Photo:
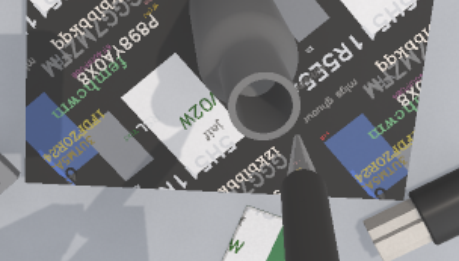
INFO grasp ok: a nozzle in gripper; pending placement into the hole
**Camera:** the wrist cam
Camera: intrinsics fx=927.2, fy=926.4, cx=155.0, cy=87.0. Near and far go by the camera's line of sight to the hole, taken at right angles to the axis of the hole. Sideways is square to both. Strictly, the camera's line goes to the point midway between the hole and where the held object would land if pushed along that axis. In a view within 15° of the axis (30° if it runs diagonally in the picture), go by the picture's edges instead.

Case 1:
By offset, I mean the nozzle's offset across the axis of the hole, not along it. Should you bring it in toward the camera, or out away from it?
In toward the camera
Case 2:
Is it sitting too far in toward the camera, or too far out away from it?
Too far out away from it
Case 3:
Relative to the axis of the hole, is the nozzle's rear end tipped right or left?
left
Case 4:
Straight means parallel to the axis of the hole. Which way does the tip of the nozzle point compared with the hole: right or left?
Right
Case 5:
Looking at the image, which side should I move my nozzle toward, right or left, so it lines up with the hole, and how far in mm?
Left, 3.4 mm
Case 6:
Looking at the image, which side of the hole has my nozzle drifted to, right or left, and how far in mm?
Right, 3.4 mm
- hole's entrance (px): (264, 106)
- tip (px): (297, 137)
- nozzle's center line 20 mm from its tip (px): (303, 187)
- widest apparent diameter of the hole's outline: 57 px
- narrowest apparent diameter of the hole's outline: 53 px
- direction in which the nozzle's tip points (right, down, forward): [0.10, -0.32, 0.94]
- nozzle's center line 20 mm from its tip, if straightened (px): (317, 187)
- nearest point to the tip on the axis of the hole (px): (268, 120)
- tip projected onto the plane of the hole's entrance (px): (291, 123)
